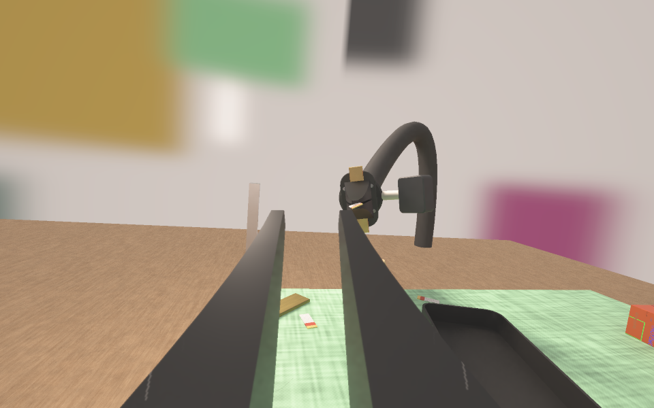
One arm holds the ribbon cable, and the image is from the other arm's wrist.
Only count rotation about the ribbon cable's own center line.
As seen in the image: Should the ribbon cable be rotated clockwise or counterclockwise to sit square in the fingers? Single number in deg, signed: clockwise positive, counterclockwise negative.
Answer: 16
